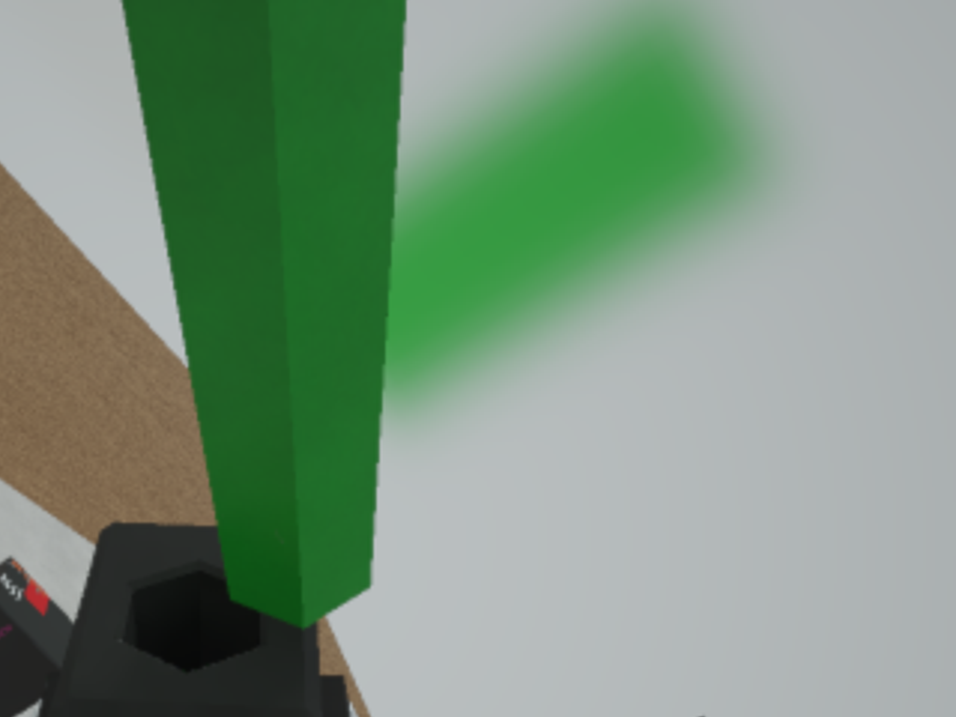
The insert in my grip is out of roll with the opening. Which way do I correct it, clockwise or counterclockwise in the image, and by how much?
Clockwise, by 4°.
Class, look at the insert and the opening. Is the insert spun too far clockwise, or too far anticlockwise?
anticlockwise
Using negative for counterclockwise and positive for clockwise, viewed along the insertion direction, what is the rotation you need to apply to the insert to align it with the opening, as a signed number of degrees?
+4°
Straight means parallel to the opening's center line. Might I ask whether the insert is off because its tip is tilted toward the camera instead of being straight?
No
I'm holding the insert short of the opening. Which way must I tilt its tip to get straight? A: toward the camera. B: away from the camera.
A
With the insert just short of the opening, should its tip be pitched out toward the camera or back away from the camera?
Out toward the camera
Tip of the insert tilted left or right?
Right
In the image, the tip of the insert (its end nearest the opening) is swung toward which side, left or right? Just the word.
right
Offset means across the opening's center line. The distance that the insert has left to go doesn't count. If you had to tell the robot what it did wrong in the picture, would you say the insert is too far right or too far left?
I'd say it's too far right.
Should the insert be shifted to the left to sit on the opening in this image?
Yes
